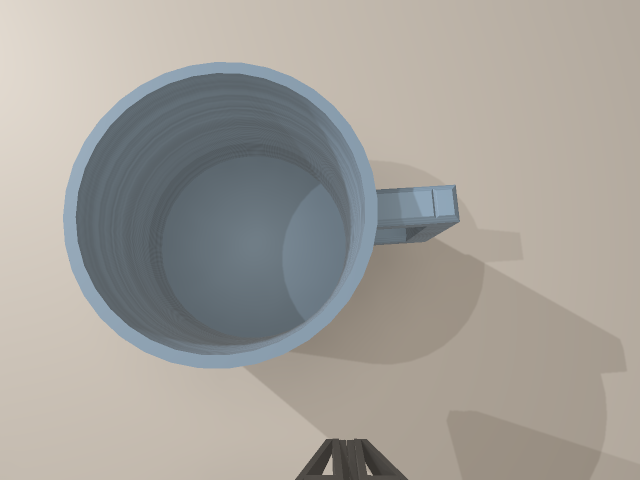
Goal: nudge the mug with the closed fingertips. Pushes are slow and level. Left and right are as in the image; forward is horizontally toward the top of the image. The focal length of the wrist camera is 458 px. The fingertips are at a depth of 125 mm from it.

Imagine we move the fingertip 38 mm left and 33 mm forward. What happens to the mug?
It slides, and turns clockwise by about 15° (seen from above).

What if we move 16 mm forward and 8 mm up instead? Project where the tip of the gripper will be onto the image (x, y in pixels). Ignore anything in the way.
(347, 388)

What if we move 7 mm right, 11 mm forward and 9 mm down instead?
(365, 398)

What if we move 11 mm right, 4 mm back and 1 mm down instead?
(384, 461)

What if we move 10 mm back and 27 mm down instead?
(340, 454)
